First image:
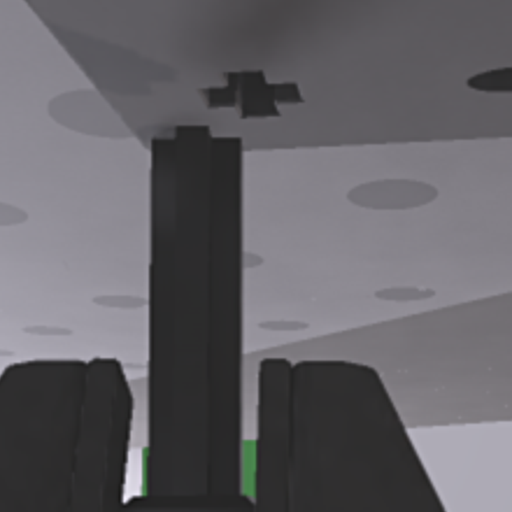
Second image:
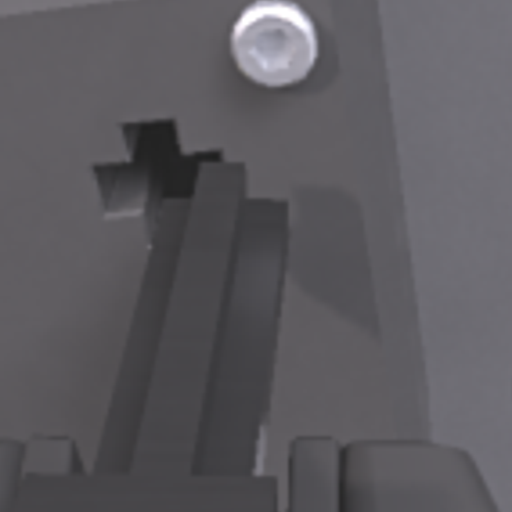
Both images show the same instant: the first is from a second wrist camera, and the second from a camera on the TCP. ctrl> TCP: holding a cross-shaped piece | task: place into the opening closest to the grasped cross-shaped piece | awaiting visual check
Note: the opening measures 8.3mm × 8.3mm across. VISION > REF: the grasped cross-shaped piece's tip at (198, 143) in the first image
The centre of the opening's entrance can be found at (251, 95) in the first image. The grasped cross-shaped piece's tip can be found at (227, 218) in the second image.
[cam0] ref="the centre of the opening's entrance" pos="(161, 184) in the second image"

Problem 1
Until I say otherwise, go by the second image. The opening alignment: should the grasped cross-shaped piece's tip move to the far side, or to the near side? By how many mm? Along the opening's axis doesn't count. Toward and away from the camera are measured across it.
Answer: Far side, 1 mm

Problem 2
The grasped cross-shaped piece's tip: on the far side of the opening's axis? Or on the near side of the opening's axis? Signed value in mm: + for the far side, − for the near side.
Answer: -1

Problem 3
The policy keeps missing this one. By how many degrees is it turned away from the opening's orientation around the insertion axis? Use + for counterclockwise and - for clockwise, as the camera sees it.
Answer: -8°

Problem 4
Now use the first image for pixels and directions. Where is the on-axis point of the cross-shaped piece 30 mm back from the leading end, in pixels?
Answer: (196, 494)

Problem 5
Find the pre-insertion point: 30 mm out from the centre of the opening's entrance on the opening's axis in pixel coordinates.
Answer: (247, 441)

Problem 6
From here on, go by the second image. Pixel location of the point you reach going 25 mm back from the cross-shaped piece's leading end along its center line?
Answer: (178, 478)

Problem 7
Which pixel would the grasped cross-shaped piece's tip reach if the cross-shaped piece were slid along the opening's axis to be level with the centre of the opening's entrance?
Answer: (232, 184)

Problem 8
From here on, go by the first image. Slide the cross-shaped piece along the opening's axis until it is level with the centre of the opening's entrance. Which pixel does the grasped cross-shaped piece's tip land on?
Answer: (198, 95)
